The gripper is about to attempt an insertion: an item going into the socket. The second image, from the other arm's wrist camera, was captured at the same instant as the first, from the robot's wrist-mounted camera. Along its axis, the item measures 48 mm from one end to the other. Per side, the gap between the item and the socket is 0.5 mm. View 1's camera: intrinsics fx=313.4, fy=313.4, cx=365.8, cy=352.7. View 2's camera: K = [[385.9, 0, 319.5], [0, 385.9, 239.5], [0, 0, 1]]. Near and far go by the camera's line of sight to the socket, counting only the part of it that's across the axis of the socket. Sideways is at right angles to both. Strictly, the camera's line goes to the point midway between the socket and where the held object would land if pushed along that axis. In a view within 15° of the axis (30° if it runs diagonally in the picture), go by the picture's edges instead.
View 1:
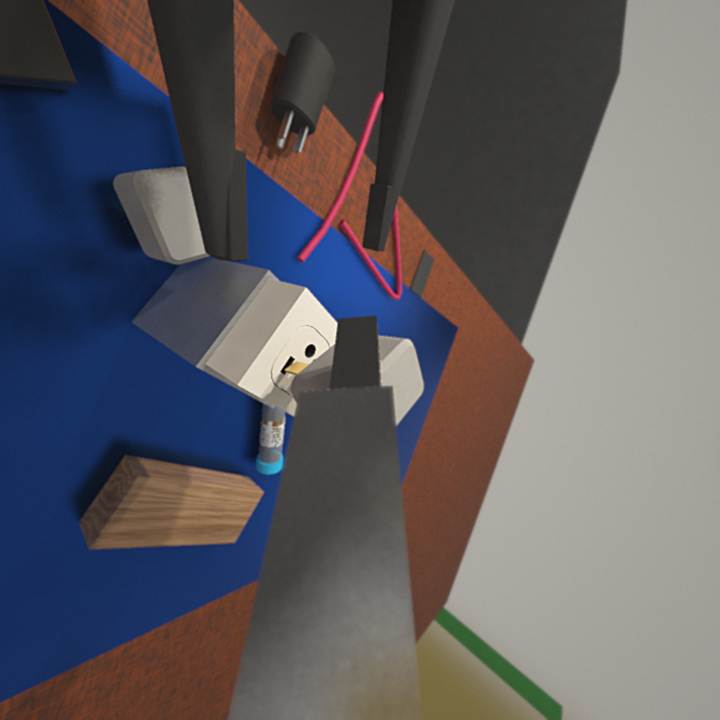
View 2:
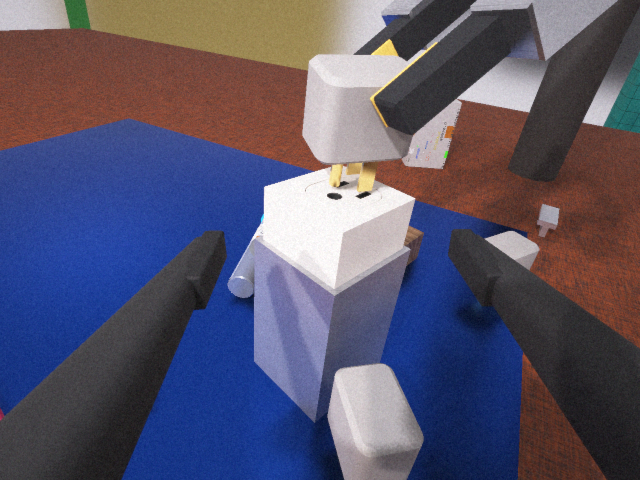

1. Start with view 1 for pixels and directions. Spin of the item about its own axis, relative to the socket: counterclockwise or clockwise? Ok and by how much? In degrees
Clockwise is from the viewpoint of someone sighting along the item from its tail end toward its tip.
26° clockwise
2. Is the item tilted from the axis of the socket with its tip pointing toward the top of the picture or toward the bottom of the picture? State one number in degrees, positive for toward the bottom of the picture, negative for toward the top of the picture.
7
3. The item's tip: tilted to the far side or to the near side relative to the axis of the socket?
Far side
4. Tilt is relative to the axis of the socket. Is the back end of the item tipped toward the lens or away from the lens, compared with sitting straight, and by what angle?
Toward the lens, 6°
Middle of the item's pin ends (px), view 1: [305, 371]
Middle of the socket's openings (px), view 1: [303, 362]
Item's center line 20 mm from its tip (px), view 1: [337, 380]
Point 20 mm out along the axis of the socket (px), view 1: [335, 376]
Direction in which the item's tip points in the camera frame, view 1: [-0.75, -0.13, 0.65]
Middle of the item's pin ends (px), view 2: [347, 183]
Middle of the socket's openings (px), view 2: [344, 192]
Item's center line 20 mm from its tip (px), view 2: [355, 140]
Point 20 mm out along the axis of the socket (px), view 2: [350, 146]
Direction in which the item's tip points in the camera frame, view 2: [-0.11, 0.74, 0.67]
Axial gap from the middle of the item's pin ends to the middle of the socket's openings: 2.8 mm
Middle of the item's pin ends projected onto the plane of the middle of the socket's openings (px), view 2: [346, 189]
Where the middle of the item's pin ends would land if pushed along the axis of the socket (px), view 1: [301, 369]
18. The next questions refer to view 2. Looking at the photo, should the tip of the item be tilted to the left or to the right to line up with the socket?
To the right.
